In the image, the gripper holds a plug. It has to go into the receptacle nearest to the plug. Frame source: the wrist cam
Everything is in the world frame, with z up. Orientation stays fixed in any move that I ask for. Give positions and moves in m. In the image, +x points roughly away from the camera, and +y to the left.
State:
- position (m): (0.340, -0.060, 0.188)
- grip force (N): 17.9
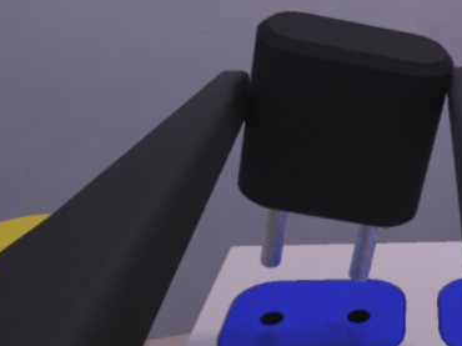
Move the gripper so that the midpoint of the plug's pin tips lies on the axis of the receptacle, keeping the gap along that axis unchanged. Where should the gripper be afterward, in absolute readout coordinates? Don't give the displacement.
(0.341, -0.059, 0.188)
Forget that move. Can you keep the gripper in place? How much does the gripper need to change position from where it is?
(0.000, 0.000, 0.000)
